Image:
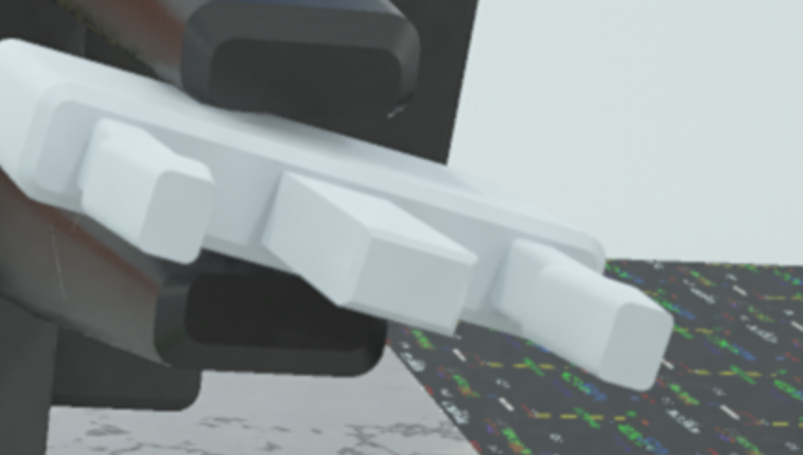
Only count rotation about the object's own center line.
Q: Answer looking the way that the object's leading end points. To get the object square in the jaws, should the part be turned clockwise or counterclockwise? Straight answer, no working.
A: Clockwise
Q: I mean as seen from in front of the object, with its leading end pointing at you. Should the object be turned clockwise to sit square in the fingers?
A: No
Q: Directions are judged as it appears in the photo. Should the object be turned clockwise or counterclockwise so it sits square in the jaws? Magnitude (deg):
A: Counterclockwise, 12°
